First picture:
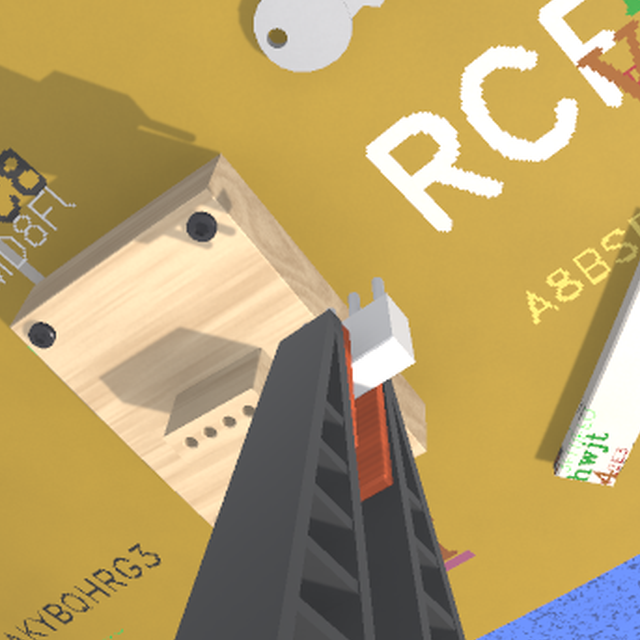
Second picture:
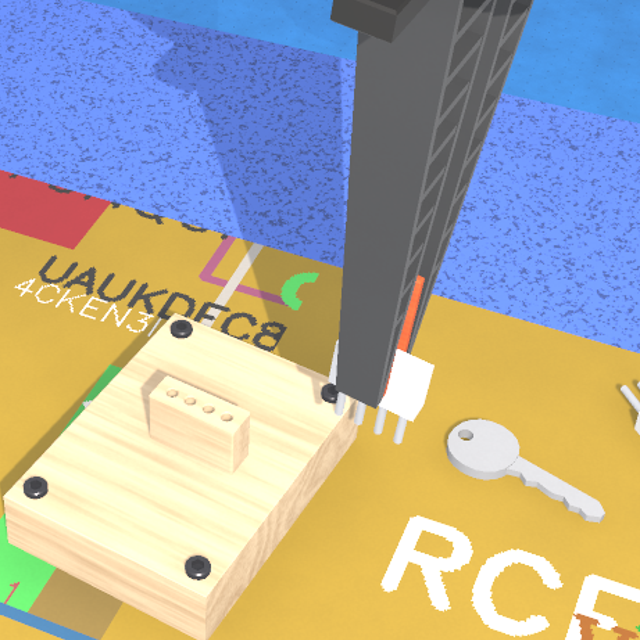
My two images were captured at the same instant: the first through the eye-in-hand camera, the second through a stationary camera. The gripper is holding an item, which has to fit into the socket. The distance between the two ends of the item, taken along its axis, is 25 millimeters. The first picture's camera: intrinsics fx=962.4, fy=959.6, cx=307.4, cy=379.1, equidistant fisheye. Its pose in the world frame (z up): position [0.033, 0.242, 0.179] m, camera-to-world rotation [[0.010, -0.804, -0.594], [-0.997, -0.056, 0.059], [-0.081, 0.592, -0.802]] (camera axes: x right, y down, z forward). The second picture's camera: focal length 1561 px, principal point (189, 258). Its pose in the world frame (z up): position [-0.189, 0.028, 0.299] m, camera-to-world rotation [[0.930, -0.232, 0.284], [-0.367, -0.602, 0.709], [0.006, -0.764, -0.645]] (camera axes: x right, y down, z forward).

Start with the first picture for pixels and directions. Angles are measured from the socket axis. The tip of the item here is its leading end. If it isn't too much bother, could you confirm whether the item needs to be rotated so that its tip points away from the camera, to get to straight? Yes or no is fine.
No
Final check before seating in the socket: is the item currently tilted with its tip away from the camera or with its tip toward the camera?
It is tilted with its tip 3° away from the camera.
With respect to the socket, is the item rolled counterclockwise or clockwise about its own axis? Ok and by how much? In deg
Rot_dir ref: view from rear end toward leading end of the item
counterclockwise, 1°
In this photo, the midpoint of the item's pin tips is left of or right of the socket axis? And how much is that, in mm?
right, 18.5 mm
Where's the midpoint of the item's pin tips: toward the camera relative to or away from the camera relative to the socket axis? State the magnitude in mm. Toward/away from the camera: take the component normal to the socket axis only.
toward, 35.9 mm
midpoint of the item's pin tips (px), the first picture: (342, 304)
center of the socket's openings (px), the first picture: (218, 427)
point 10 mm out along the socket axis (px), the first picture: (210, 460)
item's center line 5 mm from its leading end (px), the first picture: (343, 319)
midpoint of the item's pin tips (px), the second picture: (367, 426)
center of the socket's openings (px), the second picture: (199, 404)
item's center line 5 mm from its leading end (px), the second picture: (371, 412)
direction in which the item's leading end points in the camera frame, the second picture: [-0.07, 0.72, 0.69]
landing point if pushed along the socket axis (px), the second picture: (366, 436)
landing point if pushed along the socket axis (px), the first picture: (343, 294)
